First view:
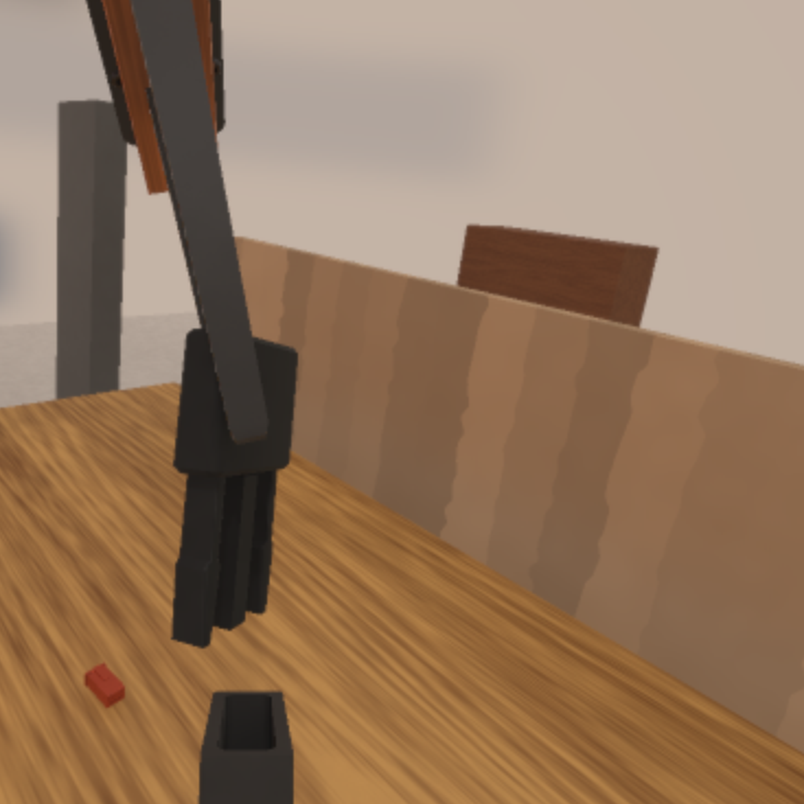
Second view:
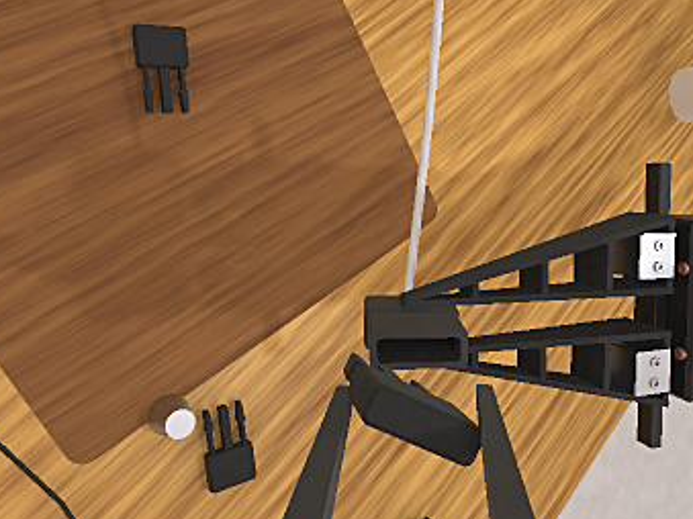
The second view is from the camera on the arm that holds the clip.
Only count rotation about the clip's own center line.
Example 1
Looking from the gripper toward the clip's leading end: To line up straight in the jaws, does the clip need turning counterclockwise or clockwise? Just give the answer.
Counterclockwise
